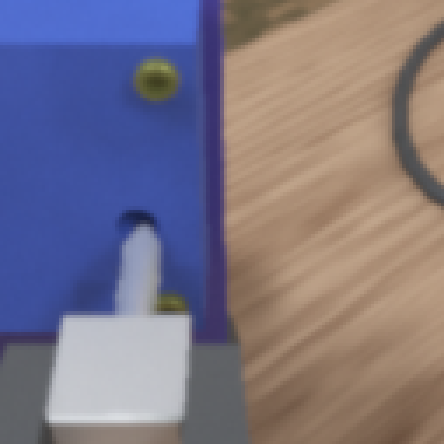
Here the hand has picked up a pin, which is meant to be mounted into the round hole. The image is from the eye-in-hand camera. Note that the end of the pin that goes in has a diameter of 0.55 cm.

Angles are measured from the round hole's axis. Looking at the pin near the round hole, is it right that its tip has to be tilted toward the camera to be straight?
No
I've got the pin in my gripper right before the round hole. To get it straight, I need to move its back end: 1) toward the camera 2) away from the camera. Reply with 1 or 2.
1
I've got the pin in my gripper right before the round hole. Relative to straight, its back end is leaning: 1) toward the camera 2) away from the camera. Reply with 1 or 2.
2
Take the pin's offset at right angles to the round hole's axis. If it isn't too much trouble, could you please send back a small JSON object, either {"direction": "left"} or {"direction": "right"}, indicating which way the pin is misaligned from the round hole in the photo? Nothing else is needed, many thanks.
{"direction": "right"}
